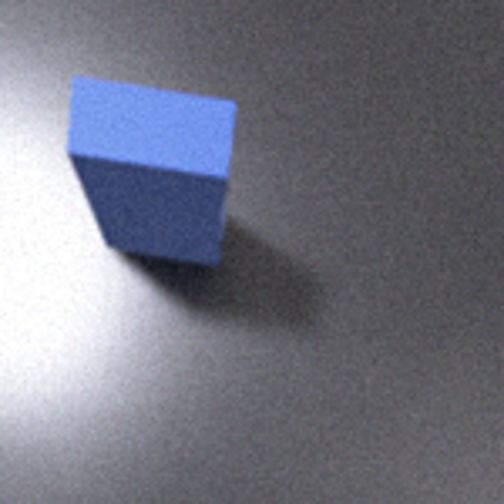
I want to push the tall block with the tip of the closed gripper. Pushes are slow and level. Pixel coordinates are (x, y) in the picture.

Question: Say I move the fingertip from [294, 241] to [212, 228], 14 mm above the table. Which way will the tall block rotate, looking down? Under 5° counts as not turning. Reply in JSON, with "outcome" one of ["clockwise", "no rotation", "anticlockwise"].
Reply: {"outcome": "no rotation"}
